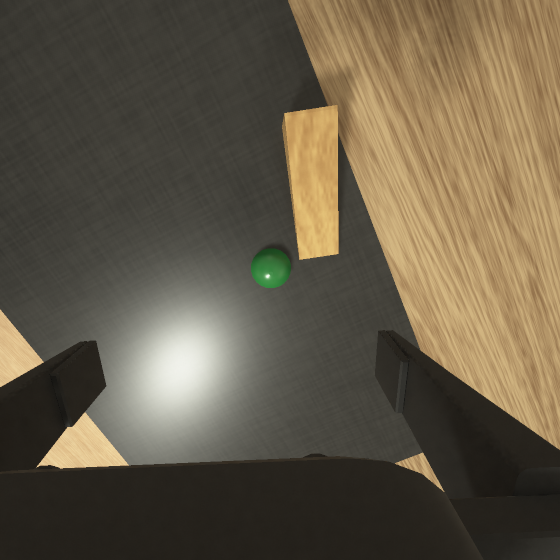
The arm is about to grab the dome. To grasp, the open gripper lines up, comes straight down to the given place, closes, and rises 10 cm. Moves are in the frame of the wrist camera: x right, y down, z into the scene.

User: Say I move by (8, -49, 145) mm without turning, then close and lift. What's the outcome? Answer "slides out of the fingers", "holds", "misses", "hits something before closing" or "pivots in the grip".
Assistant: slides out of the fingers

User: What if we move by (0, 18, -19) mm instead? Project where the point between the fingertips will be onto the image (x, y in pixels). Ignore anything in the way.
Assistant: (231, 441)

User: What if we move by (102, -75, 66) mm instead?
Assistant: (436, 195)
